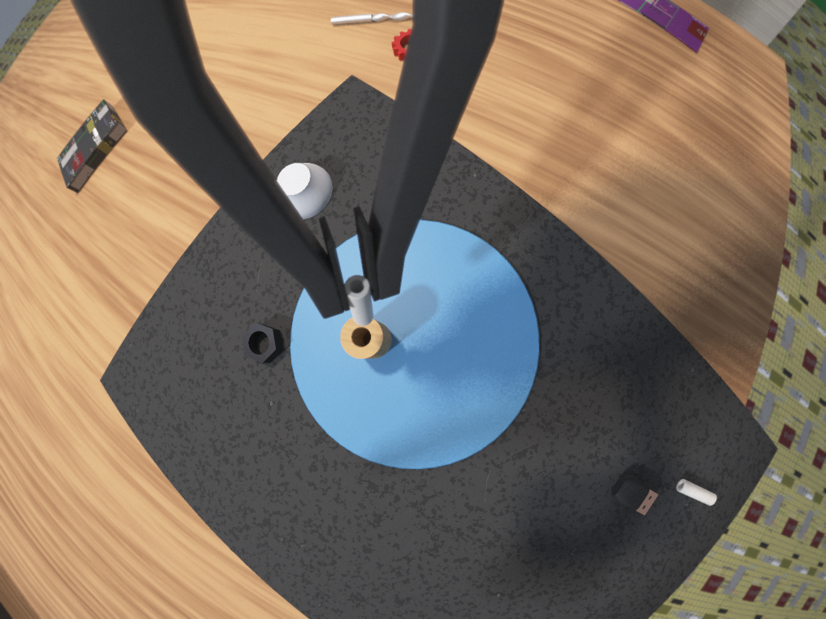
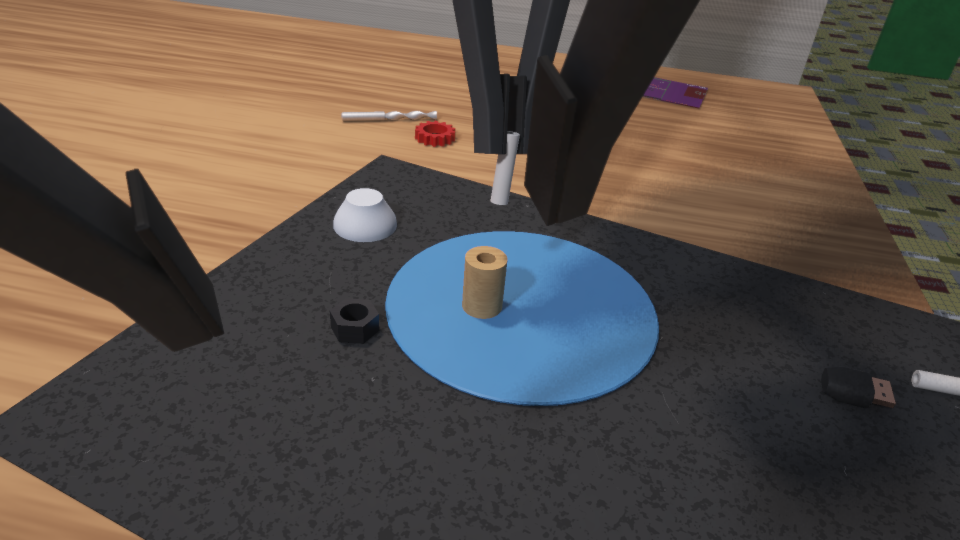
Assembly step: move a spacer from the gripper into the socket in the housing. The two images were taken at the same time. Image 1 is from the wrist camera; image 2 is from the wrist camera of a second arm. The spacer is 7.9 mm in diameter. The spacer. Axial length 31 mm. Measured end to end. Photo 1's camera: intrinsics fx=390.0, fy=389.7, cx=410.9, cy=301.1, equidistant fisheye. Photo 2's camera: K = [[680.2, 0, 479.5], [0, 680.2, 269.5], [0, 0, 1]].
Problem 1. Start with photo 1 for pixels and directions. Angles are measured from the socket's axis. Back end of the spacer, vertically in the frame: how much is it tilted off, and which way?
11°, up

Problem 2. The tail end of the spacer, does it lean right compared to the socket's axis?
yes

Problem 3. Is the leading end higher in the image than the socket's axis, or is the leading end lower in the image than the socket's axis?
higher

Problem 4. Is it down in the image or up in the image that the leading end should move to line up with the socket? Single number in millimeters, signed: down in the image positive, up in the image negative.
7

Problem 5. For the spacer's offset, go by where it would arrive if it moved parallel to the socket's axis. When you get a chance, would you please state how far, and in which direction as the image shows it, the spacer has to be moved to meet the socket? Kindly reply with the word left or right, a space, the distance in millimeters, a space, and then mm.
left 6 mm

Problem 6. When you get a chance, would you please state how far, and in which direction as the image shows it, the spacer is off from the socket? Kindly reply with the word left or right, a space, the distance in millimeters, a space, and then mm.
right 6 mm
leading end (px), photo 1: (363, 315)
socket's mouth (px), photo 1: (361, 336)
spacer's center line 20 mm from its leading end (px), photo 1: (359, 298)
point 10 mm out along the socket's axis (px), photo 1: (356, 335)
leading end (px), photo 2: (499, 202)
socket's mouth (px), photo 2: (486, 257)
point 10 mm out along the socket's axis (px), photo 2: (488, 239)
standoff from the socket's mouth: 25 mm
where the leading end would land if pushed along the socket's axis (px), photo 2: (494, 248)
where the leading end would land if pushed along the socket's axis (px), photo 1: (374, 321)

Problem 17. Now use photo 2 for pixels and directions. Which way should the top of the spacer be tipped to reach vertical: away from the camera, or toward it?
toward
